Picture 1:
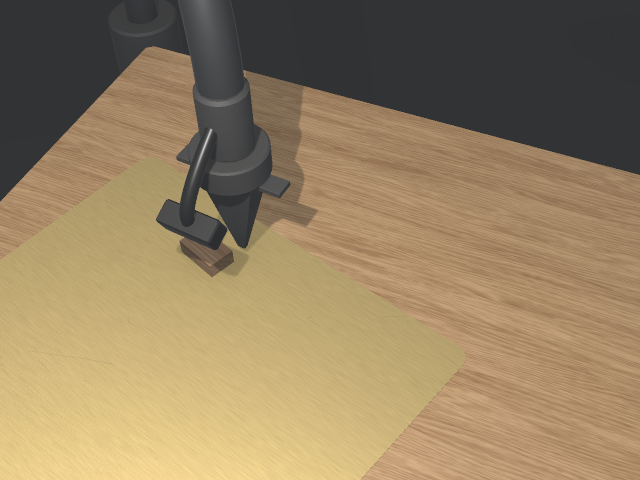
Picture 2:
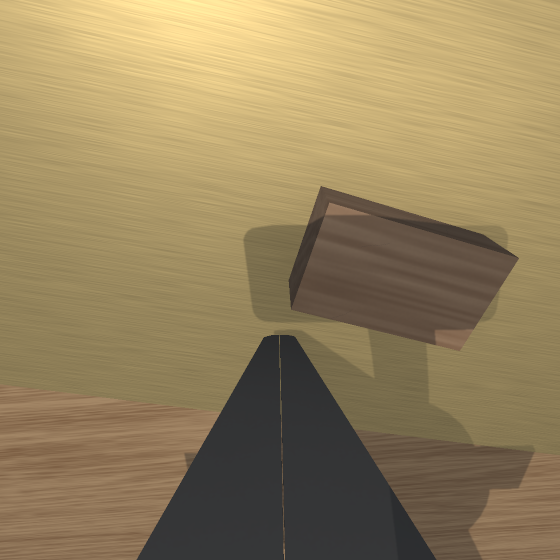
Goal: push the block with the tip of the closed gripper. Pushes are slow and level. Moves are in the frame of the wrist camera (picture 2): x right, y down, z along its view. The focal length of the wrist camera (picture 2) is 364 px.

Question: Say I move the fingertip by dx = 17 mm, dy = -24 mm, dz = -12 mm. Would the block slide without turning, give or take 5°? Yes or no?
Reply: No

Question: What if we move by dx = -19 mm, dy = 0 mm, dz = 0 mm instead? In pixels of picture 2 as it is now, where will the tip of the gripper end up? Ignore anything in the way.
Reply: (213, 340)
